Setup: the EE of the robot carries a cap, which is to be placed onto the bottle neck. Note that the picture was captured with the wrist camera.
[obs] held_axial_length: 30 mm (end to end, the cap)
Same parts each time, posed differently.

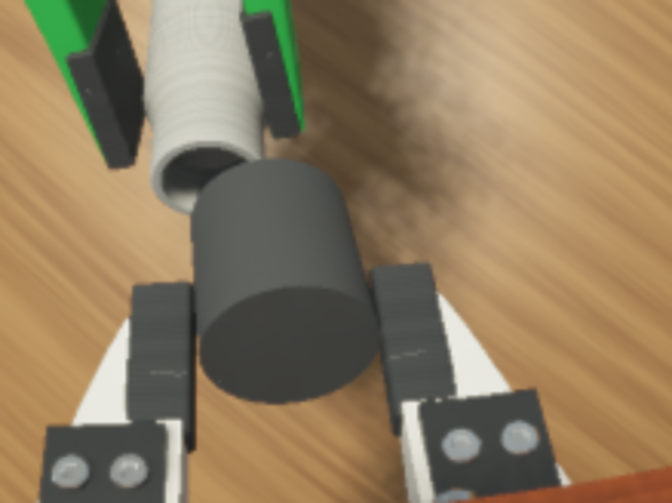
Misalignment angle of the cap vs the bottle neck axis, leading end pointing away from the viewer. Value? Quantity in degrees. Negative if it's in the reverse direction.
8
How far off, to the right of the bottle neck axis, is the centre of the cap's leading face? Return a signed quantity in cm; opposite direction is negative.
1.08

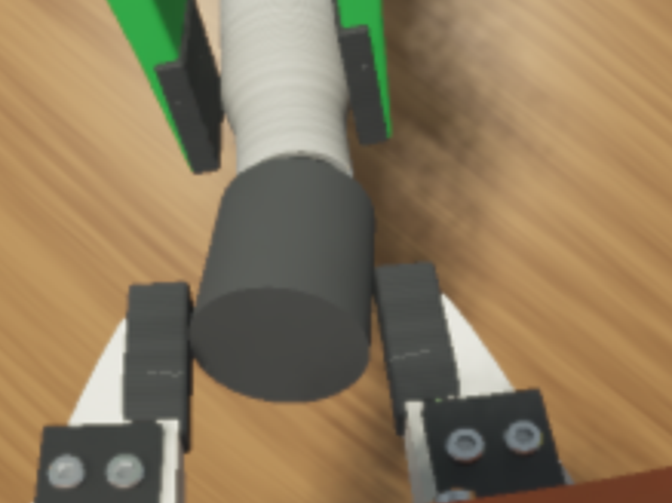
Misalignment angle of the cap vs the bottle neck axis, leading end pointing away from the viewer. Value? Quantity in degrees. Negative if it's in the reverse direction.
13
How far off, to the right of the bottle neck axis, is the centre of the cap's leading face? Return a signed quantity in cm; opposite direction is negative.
-0.03

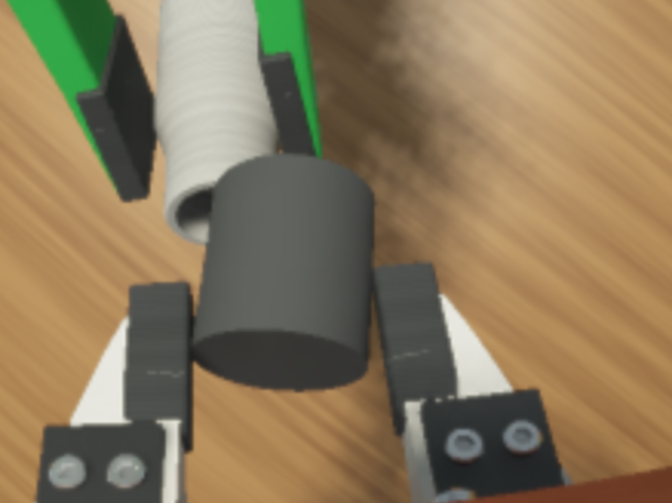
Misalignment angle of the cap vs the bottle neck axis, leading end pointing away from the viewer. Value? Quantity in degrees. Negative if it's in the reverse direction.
-6
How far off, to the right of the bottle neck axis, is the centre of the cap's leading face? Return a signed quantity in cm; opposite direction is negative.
1.28

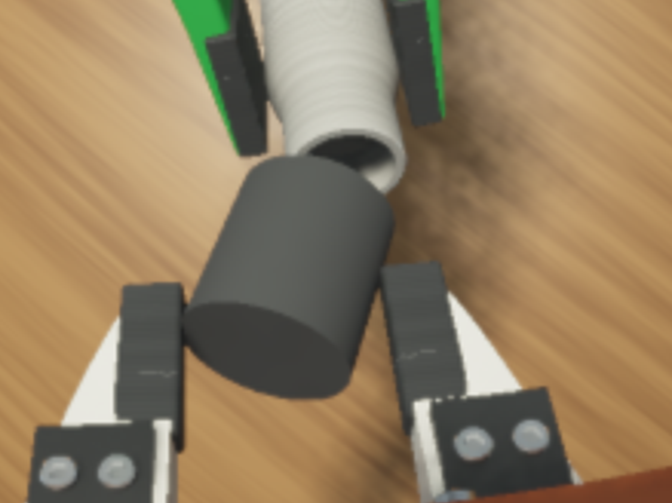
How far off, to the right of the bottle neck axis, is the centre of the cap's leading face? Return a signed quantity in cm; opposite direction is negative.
-0.62

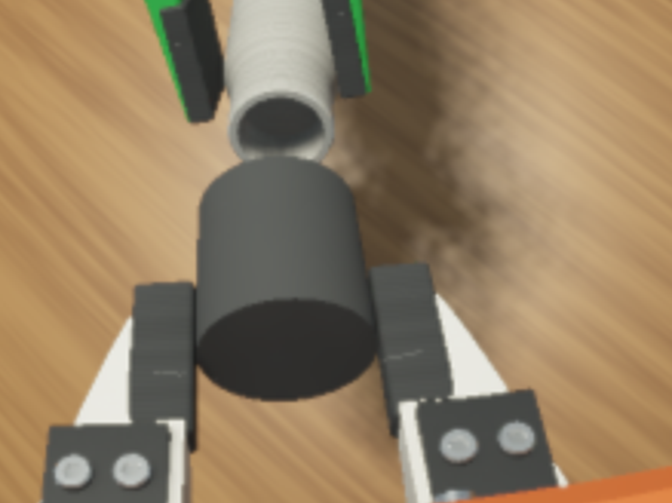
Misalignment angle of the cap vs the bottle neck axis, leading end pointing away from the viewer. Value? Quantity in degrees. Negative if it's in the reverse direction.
-5
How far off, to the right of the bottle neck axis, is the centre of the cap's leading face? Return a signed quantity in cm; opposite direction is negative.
-0.04

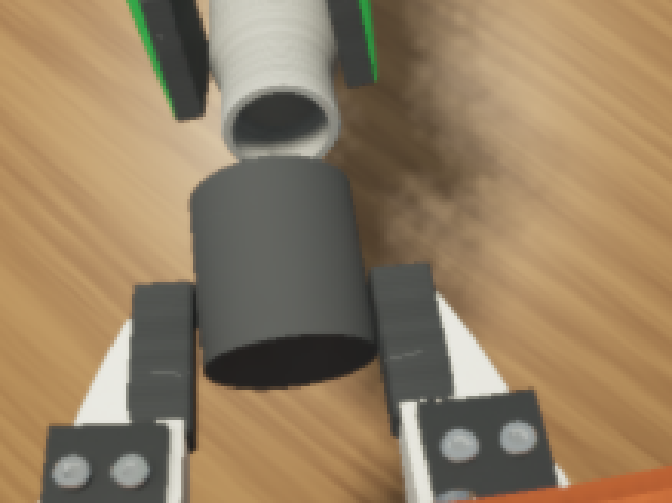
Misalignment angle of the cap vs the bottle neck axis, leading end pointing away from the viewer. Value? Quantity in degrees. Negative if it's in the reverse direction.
-17
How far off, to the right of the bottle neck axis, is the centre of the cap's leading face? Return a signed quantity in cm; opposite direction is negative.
-0.30

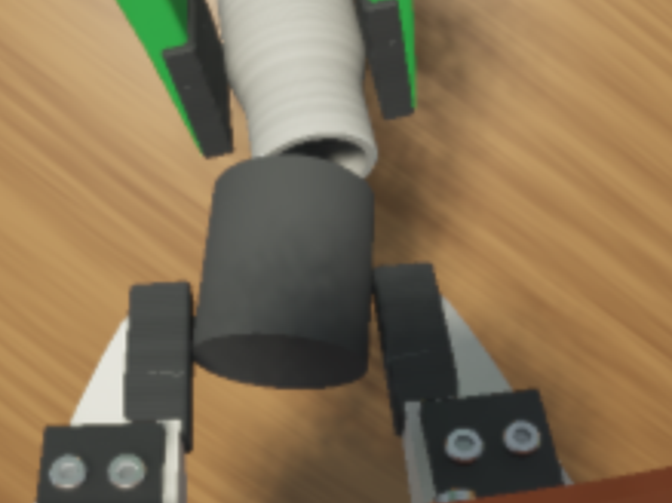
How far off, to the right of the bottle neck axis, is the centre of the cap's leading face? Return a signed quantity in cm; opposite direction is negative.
-0.48

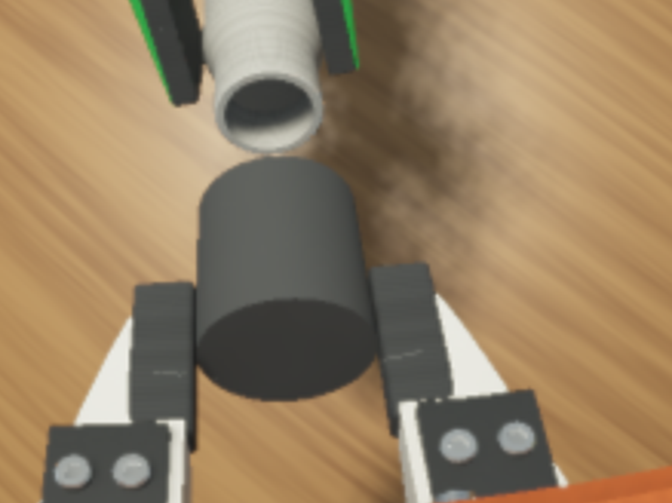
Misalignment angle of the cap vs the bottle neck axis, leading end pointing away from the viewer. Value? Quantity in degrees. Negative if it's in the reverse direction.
0
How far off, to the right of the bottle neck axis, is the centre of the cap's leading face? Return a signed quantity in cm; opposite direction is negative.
0.00
